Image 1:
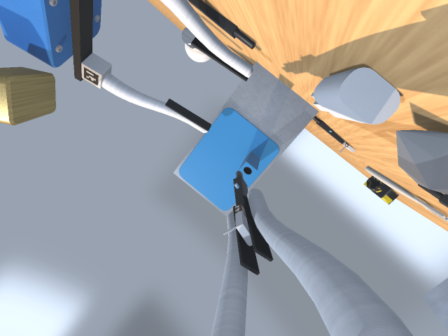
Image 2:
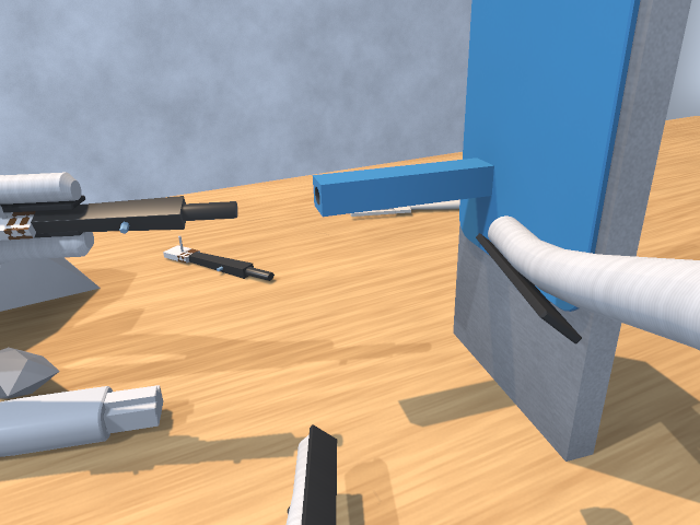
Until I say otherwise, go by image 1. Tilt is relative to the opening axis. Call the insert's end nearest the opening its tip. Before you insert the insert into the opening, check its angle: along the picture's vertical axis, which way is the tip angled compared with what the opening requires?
Up

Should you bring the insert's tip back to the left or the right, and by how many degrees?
The right, 9°

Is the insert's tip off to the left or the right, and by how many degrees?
The left, 9°

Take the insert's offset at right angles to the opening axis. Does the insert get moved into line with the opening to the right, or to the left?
right

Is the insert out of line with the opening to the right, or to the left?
left

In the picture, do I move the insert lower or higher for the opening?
Move it lower in the picture.

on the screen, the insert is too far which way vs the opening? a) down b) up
b
